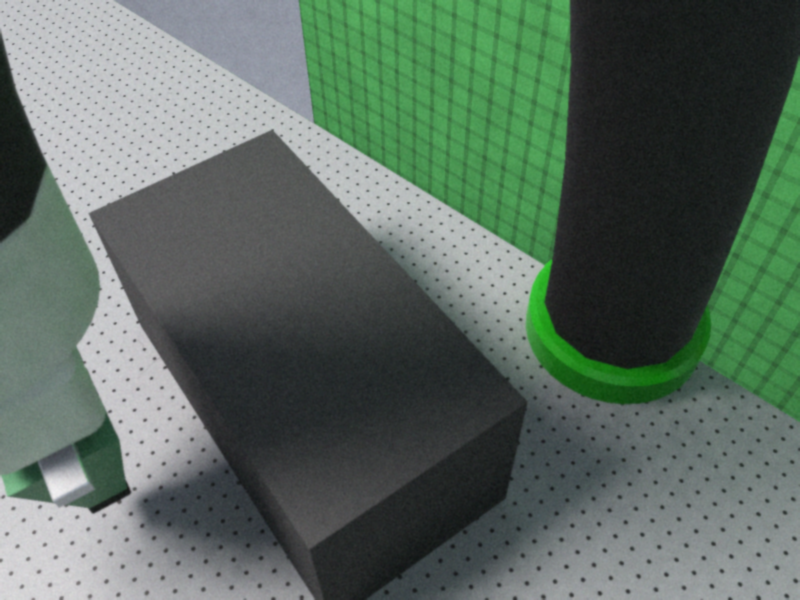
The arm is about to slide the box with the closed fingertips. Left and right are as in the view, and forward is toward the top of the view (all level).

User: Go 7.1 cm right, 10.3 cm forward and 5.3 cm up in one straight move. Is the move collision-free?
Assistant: No
